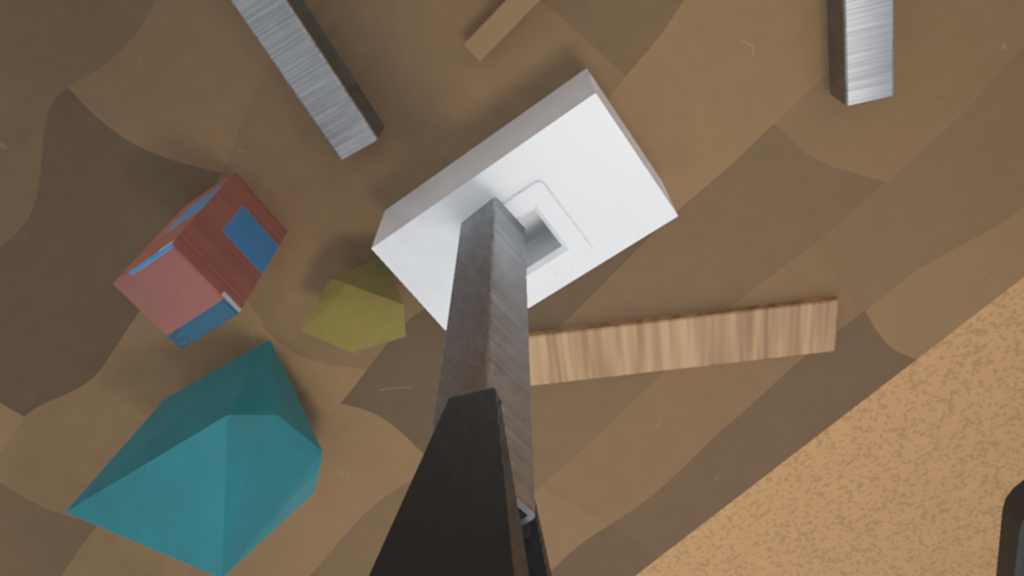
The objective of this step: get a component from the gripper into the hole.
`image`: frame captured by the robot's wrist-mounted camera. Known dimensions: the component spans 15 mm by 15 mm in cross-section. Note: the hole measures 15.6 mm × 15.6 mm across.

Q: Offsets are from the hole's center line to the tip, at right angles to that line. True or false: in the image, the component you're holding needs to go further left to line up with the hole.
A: False

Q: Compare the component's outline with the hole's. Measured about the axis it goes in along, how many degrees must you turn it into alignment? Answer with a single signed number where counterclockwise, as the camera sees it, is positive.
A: -4.3 degrees

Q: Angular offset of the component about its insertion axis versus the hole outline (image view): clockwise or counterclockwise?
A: counterclockwise

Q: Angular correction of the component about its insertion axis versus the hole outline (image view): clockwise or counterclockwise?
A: clockwise

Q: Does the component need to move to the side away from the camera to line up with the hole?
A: Yes

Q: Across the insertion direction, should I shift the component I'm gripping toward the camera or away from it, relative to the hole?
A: I should shift it away from the camera.

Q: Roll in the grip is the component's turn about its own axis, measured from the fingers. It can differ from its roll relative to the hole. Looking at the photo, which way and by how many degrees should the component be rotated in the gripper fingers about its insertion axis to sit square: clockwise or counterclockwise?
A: clockwise, 24.2°

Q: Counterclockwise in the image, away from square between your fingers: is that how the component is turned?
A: Yes

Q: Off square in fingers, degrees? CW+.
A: -24.2°
